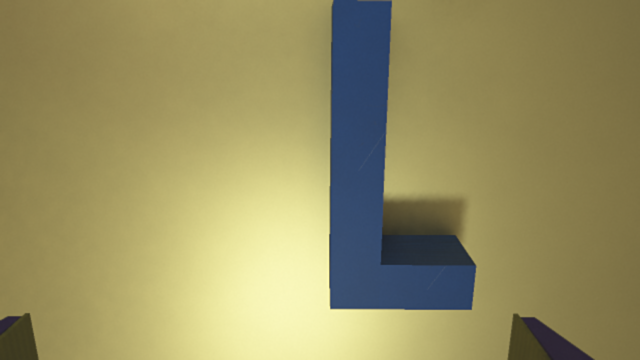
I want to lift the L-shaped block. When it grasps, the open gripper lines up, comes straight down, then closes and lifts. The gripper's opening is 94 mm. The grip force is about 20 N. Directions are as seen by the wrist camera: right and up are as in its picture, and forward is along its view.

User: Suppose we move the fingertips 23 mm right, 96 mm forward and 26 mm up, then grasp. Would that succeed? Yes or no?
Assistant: Yes
